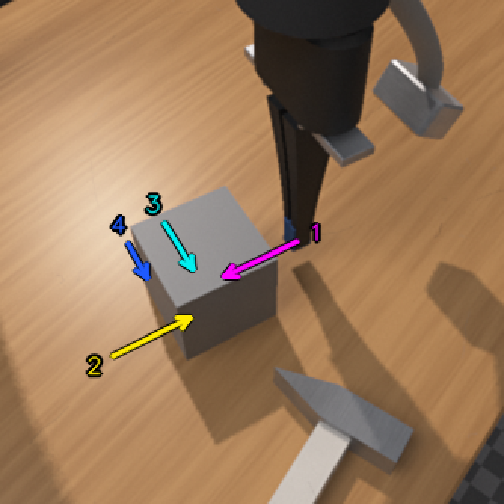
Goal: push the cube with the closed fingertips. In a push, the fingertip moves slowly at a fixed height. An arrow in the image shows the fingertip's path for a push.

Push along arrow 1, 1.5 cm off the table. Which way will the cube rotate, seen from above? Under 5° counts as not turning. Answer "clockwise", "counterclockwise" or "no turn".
no turn
